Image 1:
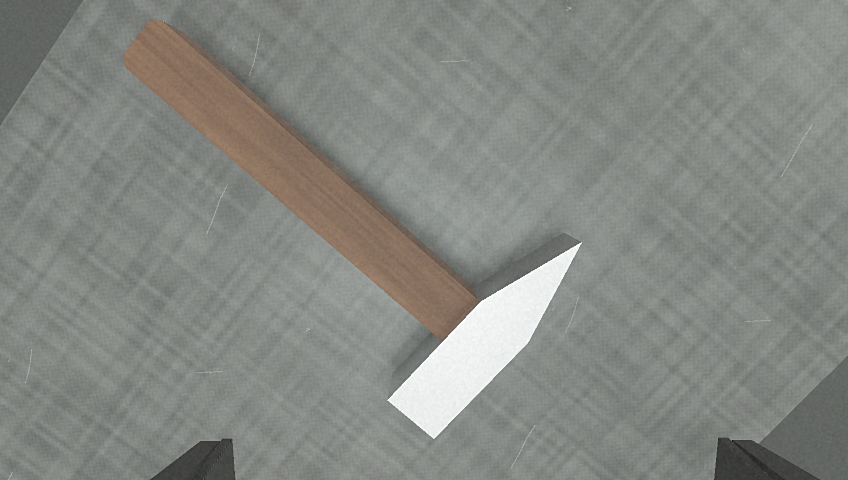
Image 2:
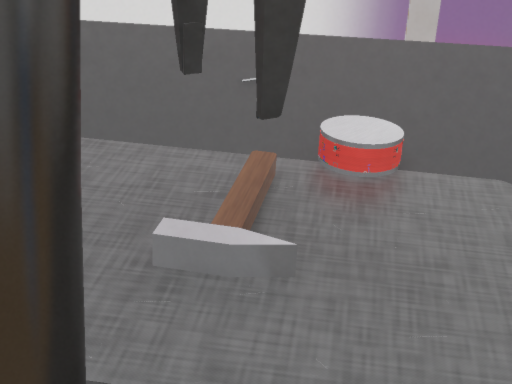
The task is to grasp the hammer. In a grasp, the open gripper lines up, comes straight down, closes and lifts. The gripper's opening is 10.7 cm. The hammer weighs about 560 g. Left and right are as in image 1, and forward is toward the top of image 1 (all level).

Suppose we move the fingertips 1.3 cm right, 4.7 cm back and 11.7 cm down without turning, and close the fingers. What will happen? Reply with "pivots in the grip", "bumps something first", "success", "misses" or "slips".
slips

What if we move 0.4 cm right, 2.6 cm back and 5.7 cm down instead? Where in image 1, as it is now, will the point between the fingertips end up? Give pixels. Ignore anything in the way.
[469, 436]

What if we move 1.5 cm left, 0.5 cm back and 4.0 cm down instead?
[412, 404]

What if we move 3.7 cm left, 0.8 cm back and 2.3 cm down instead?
[330, 445]
